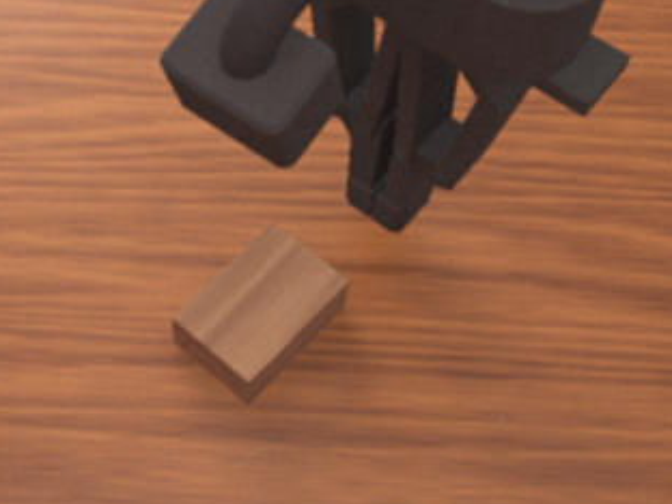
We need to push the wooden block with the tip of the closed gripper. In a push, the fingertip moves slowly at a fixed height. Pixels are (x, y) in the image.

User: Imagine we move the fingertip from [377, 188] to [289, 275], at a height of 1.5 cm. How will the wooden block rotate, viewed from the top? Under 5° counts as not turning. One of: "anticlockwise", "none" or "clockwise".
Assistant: none
